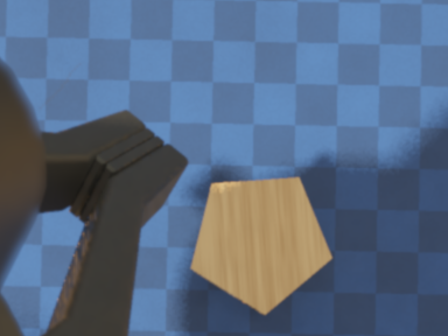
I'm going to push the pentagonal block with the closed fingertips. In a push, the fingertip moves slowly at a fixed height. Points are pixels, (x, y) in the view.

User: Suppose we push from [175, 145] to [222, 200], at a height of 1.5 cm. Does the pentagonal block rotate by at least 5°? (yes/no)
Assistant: no
